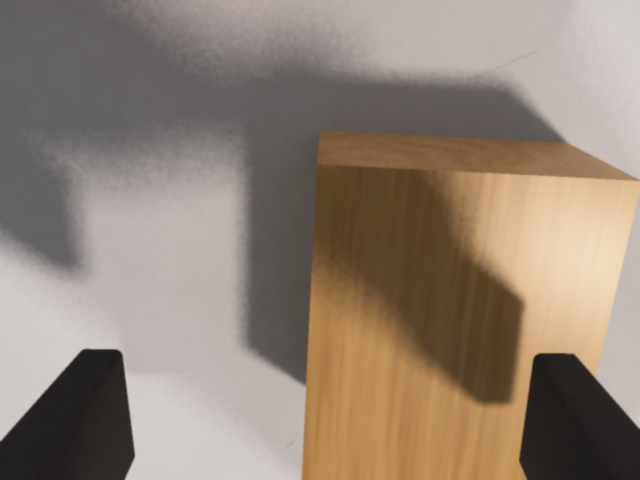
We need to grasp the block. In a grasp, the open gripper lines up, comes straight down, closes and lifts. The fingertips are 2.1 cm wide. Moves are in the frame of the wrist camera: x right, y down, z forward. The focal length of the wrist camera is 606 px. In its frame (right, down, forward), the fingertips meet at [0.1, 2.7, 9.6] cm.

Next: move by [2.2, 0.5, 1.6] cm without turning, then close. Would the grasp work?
Yes.

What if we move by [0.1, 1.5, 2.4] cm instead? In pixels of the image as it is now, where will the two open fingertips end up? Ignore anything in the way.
[173, 450] and [491, 454]

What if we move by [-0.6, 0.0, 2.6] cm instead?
[142, 371] and [453, 374]

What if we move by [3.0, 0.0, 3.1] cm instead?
[315, 366] and [616, 369]

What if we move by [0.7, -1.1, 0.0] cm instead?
[174, 338] and [571, 342]
